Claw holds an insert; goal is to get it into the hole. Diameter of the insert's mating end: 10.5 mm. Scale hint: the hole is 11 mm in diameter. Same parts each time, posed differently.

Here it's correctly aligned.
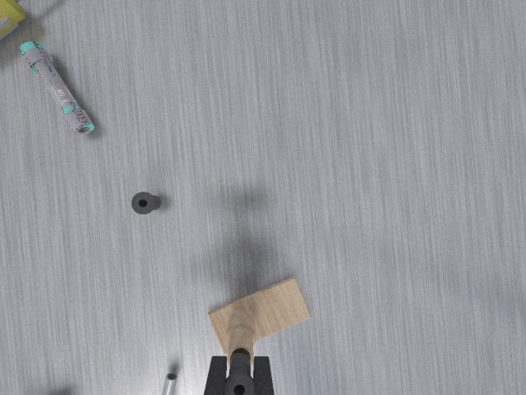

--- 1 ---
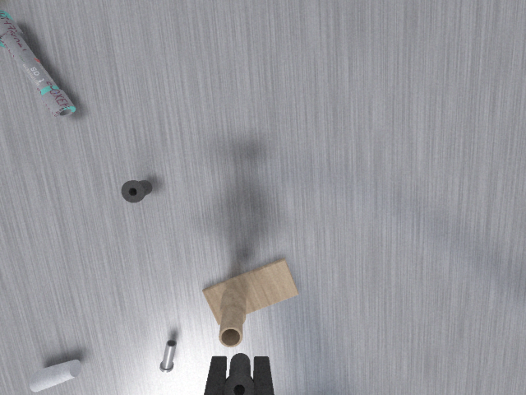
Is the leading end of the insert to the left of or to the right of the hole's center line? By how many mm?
Right, 6.0 mm

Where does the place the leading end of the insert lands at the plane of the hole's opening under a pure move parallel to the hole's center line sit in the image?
(241, 337)

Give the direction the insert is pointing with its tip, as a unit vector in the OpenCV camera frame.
[-0.04, 0.00, 1.00]

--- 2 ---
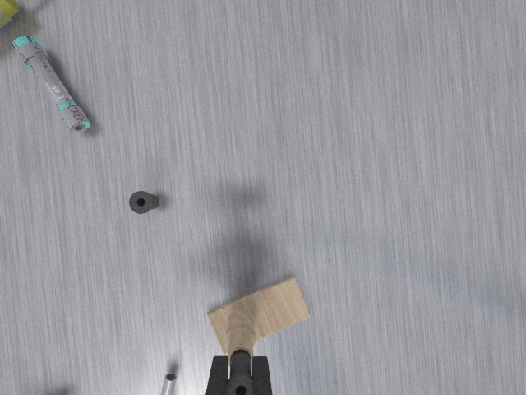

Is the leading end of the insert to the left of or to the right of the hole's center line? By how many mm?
0.0 mm

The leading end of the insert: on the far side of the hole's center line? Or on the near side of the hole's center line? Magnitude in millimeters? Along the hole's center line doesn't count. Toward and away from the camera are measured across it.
Near side, 0.1 mm

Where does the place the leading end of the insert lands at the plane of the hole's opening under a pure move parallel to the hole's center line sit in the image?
(240, 359)

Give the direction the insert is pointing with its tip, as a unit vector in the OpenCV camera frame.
[-0.08, -0.04, 1.00]

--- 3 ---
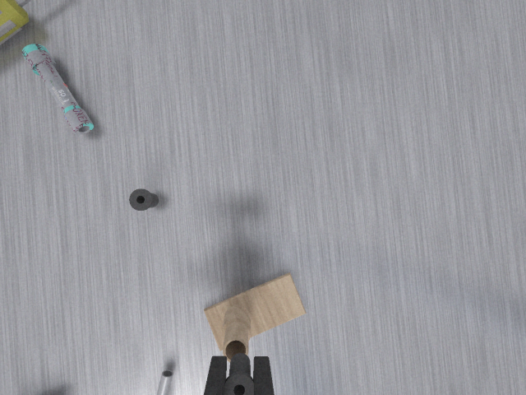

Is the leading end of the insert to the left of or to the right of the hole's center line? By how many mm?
Right, 2.7 mm

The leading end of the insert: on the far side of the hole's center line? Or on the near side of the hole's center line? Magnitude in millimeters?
Far side, 3.1 mm

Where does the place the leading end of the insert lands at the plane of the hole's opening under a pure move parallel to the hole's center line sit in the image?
(240, 356)

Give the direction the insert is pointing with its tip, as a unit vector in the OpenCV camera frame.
[-0.04, 0.00, 1.00]

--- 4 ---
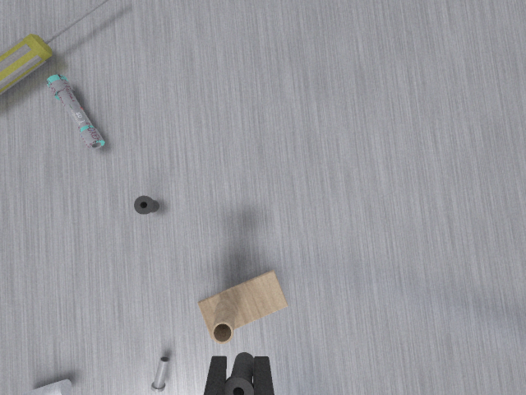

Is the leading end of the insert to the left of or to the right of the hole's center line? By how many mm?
Right, 14.3 mm

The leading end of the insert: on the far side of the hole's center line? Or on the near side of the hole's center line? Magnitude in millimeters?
Far side, 0.4 mm

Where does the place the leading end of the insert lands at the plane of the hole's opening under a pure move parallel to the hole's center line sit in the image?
(244, 335)

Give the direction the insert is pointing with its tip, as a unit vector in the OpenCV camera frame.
[0.10, -0.09, 0.99]

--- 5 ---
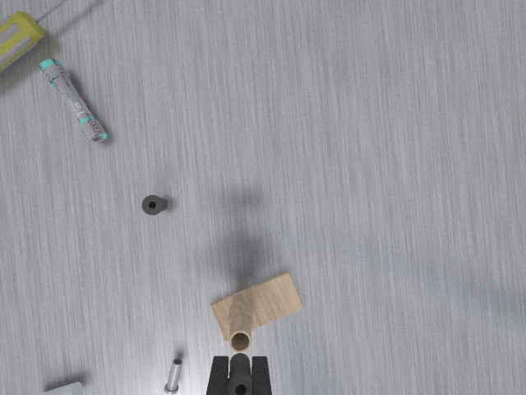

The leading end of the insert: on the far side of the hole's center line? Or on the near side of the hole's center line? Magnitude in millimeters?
Near side, 1.6 mm

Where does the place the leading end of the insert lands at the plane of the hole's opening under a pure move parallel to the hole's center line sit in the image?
(240, 339)

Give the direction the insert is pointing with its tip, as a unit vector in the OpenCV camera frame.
[-0.10, 0.00, 1.00]
